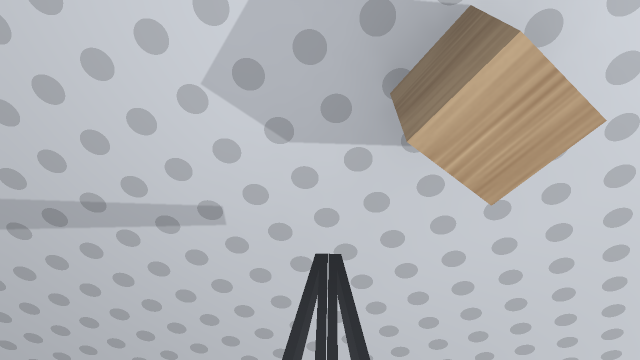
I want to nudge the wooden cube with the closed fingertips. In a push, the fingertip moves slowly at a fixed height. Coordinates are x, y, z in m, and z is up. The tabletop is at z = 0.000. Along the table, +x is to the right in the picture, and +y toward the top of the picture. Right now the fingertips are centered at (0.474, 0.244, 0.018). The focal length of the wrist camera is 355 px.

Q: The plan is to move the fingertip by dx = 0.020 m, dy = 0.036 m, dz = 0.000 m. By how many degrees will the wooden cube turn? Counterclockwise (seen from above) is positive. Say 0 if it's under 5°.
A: -15

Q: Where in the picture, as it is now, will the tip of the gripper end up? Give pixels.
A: (437, 135)

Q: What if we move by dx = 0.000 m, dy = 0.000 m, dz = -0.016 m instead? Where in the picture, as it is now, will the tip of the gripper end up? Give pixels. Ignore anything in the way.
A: (328, 220)

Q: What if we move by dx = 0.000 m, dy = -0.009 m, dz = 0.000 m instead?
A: (327, 288)

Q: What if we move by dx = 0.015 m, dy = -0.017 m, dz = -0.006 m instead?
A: (379, 290)
